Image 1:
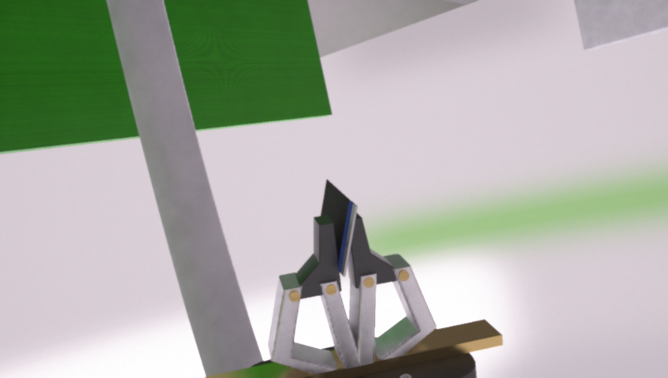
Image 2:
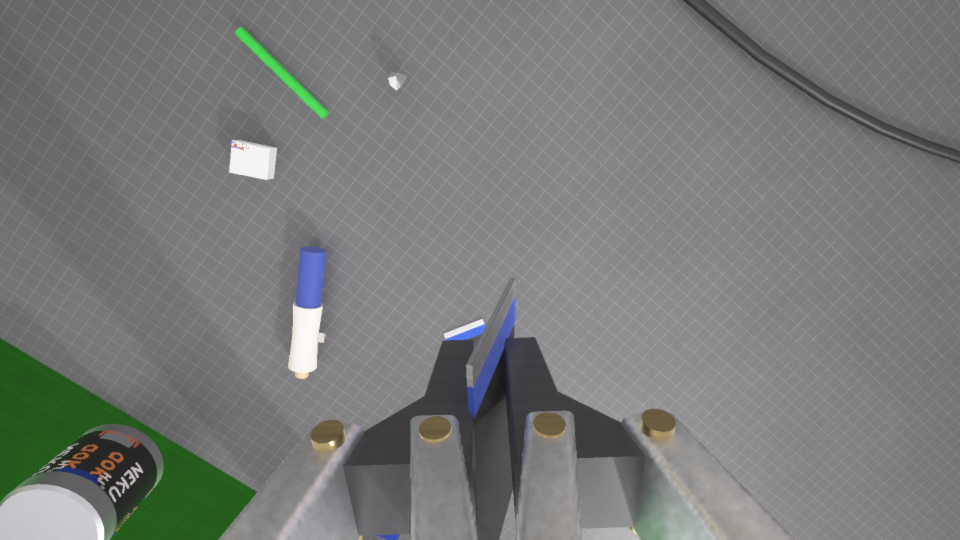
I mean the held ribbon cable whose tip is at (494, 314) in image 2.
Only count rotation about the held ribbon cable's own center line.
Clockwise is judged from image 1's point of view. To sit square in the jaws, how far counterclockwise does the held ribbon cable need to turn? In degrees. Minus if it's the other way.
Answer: 17
